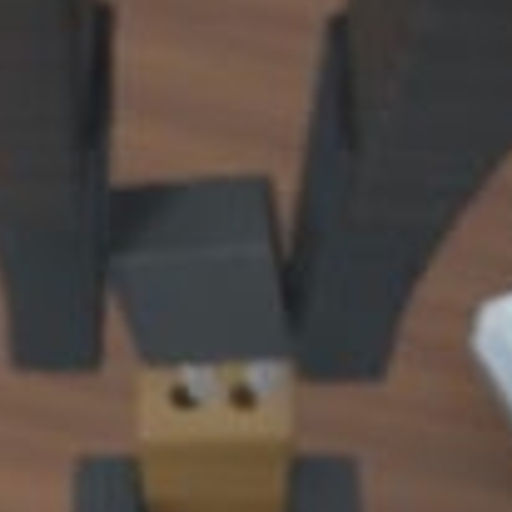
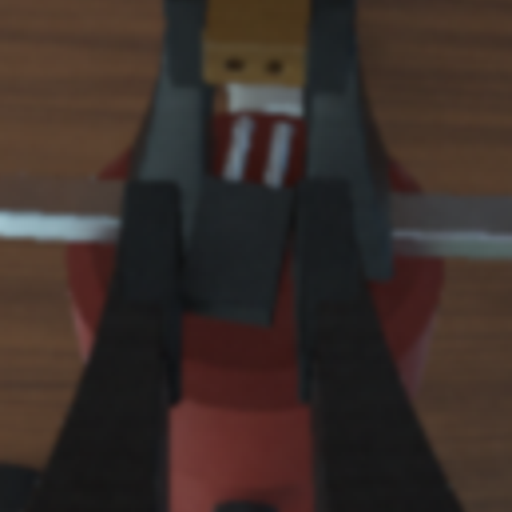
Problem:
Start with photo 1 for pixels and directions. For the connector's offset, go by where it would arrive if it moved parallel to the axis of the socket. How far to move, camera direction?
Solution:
3.2 mm away from the camera.

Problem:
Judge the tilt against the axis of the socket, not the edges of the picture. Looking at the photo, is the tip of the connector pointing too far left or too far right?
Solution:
It's pointing too far right.

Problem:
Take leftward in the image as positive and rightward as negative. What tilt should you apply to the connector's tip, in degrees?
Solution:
8°

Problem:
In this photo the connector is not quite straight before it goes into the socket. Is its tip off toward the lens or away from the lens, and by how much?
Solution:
Away from the lens, 6°

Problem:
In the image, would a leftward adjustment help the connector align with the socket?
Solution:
Yes

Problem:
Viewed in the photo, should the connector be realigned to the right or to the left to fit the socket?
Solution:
Left
